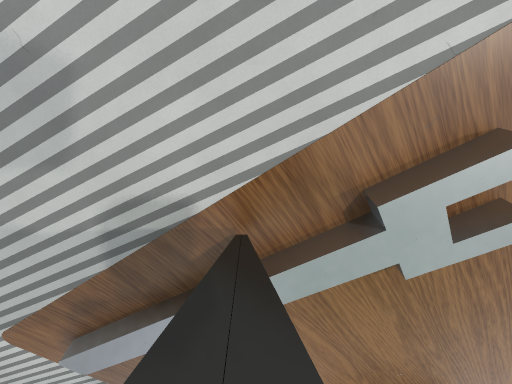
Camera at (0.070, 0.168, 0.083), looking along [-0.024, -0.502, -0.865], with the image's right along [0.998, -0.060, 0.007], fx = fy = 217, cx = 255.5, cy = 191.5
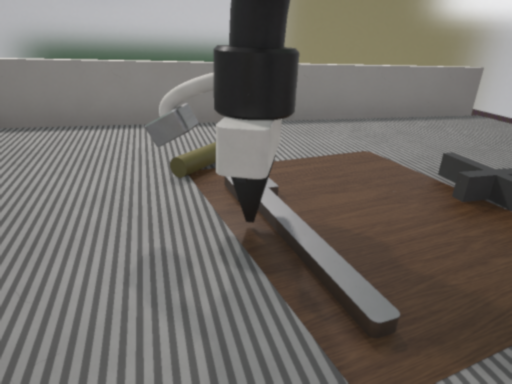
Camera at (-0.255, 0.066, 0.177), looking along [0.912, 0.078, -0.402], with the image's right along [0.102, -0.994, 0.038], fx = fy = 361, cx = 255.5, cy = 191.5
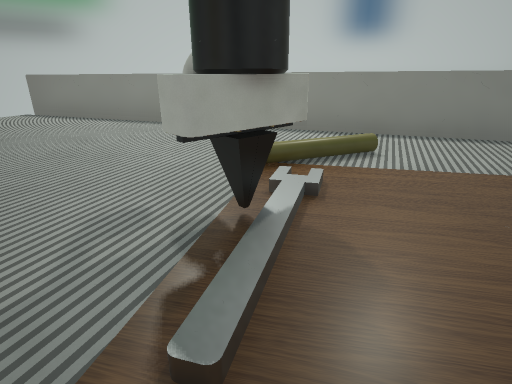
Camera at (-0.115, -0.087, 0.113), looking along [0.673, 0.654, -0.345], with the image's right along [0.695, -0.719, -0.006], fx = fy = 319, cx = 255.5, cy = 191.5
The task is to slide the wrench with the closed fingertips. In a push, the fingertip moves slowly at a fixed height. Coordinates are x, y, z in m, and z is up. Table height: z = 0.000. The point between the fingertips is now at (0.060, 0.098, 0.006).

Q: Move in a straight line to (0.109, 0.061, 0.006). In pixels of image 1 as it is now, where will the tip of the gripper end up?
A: (336, 285)

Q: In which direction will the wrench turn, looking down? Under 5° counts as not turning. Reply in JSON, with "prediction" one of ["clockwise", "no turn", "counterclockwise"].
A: {"prediction": "clockwise"}
